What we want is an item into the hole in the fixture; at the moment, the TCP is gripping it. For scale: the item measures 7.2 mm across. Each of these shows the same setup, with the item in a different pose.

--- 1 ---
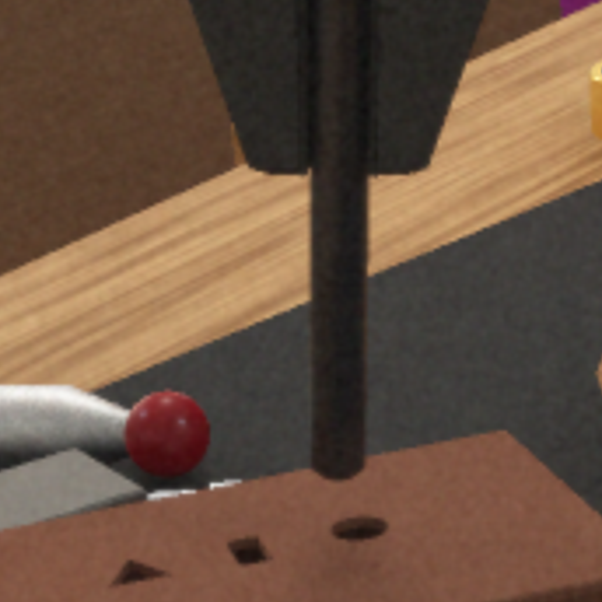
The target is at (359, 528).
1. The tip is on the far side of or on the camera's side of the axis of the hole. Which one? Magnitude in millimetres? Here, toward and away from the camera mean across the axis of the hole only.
Camera's side, 0.6 mm
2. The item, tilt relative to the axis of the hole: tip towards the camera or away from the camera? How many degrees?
Away, 3°
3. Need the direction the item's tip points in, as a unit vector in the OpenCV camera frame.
[0.04, 0.86, 0.50]
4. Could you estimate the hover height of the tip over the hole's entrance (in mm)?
8.4 mm

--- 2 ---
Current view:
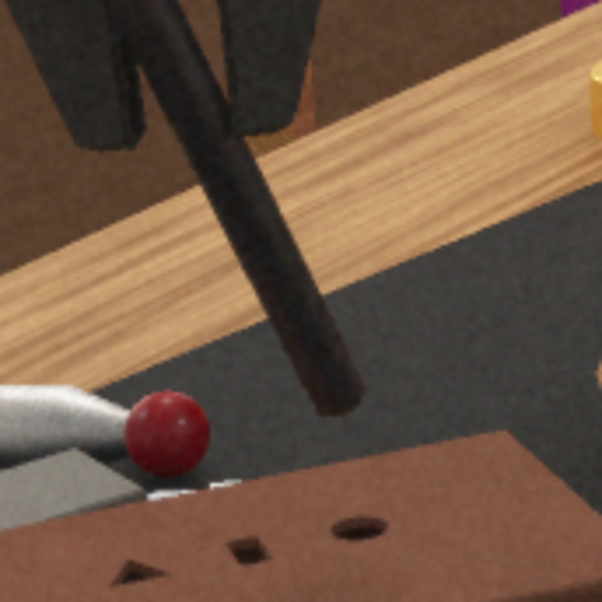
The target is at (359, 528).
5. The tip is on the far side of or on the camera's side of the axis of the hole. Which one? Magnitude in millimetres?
Camera's side, 1.5 mm
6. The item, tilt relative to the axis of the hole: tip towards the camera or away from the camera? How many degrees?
Away, 12°
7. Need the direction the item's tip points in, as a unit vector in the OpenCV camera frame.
[0.44, 0.71, 0.55]
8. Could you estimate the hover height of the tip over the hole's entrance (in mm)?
17.9 mm

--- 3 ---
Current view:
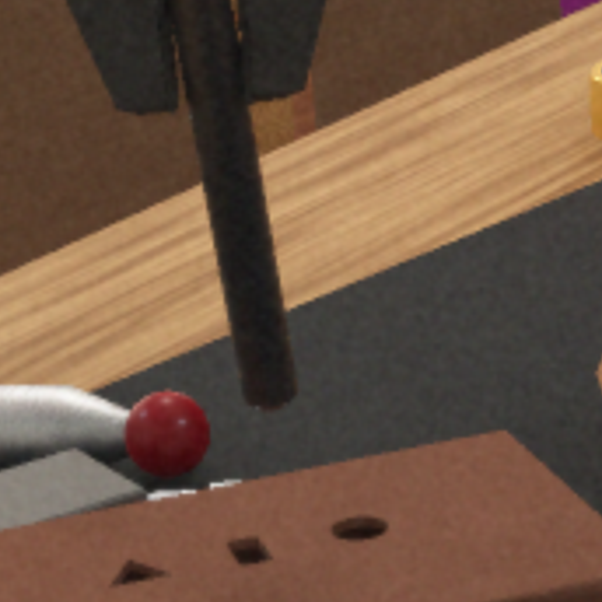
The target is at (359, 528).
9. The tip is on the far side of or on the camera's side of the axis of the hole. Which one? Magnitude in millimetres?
Far side, 0.2 mm
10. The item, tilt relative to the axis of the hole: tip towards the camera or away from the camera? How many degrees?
Away, 9°
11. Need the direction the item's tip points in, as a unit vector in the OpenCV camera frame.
[0.19, 0.80, 0.57]
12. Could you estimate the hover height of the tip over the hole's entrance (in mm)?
18.8 mm

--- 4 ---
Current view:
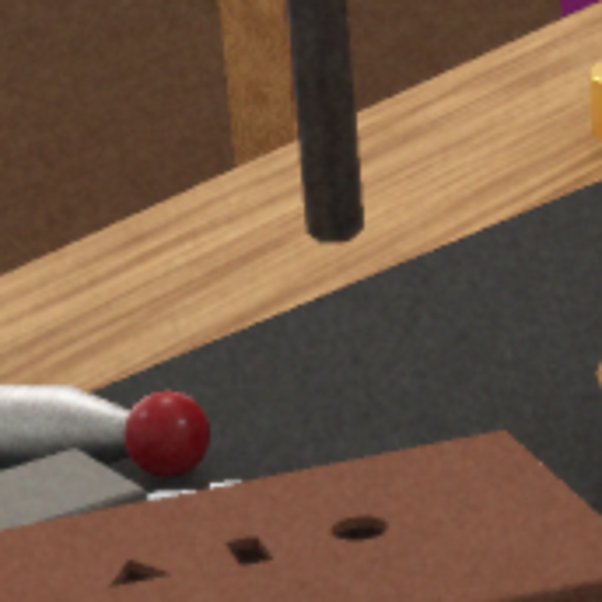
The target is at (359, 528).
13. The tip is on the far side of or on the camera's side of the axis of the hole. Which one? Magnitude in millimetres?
0.0 mm
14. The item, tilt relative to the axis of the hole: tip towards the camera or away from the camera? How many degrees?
0°
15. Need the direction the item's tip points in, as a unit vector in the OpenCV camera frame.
[0.12, 0.89, 0.45]
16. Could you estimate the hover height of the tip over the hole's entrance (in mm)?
39.3 mm

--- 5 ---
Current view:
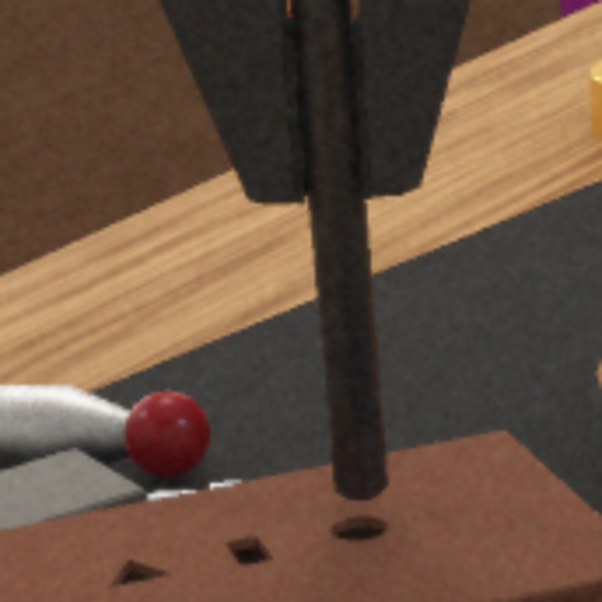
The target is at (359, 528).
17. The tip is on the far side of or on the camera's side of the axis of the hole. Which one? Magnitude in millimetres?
Far side, 4.7 mm
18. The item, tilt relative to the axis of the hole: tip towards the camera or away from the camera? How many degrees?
0°
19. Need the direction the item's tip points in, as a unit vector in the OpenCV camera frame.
[0.12, 0.89, 0.45]
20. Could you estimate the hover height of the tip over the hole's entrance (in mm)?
2.9 mm

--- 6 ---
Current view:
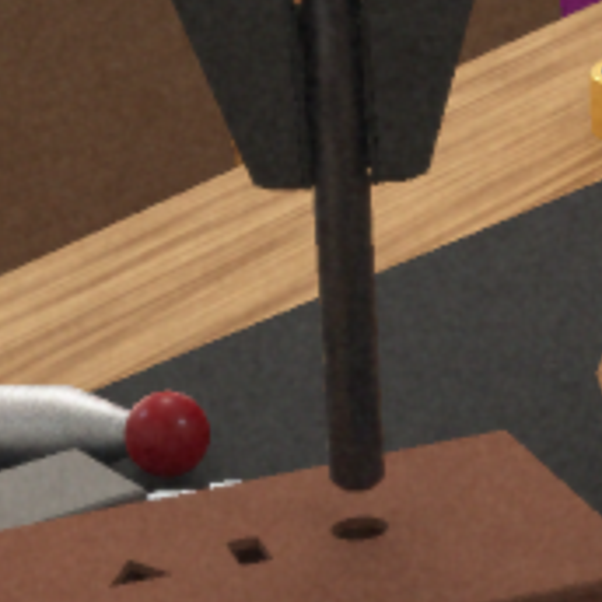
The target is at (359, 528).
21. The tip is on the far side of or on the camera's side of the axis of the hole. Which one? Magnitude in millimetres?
Far side, 3.6 mm
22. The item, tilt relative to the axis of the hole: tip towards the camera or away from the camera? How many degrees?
Towards, 2°
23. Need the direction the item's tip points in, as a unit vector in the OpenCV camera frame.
[0.09, 0.90, 0.42]
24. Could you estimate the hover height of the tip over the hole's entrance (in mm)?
4.6 mm

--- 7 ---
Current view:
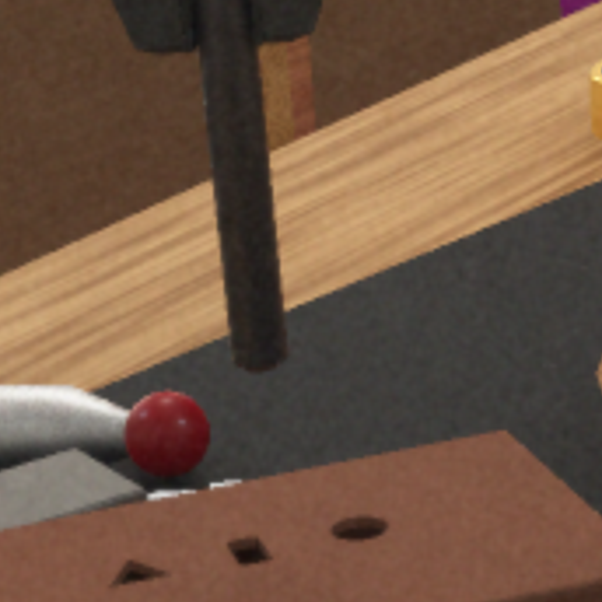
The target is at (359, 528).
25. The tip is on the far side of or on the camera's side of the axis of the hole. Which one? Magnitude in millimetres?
0.0 mm
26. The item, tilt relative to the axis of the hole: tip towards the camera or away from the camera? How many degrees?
0°
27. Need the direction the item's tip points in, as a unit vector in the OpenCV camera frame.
[0.13, 0.89, 0.45]
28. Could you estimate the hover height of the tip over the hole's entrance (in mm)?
23.8 mm

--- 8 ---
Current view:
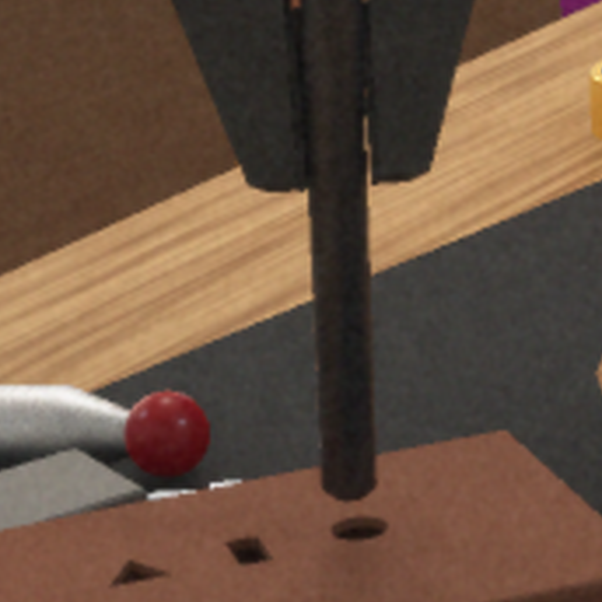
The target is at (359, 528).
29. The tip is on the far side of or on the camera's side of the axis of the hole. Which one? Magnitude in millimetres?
Camera's side, 2.3 mm
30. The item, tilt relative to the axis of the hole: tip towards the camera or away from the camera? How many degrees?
Away, 2°
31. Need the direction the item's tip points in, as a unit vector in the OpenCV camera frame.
[0.08, 0.87, 0.48]
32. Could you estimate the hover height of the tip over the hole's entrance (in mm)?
6.1 mm
